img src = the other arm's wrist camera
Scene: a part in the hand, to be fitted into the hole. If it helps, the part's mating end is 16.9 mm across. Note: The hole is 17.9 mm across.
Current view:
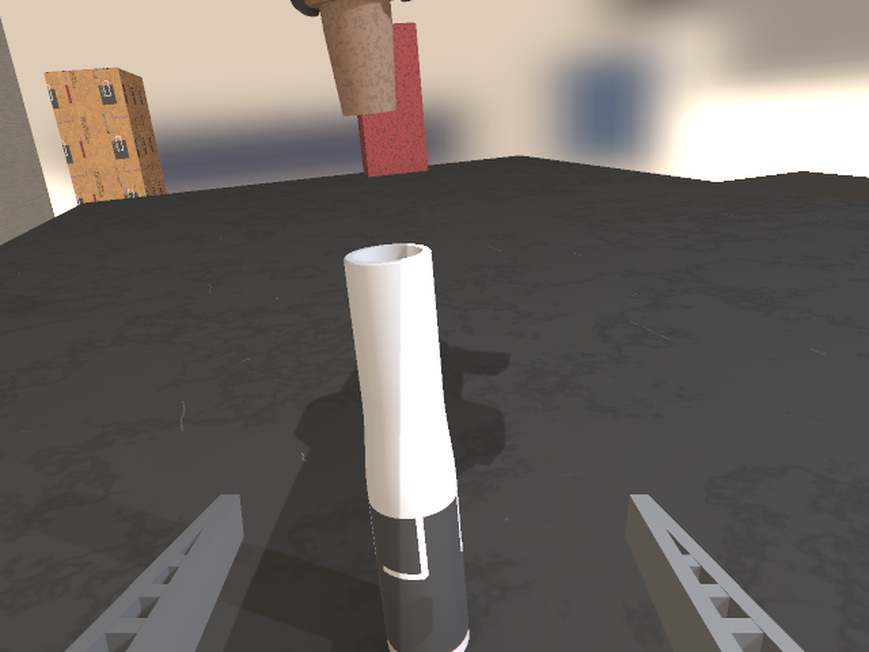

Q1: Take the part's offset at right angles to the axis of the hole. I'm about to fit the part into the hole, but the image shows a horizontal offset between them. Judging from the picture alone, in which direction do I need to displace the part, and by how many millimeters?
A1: Right, 0.7 mm.
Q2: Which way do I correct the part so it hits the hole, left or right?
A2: right
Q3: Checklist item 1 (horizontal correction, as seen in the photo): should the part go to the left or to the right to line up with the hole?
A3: Right
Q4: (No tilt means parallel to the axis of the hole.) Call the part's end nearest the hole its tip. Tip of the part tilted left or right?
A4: Right
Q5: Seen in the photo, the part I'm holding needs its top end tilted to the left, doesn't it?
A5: No
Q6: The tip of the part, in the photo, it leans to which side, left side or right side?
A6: right
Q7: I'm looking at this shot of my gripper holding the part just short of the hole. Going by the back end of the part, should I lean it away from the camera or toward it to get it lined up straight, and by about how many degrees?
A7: Away from the camera, 2°
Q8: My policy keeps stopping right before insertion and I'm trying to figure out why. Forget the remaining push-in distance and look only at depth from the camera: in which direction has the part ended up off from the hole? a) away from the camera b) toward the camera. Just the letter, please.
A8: a
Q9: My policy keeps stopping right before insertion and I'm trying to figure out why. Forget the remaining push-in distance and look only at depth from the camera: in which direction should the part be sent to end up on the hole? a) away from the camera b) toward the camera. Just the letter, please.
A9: b
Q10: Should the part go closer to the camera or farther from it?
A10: Closer
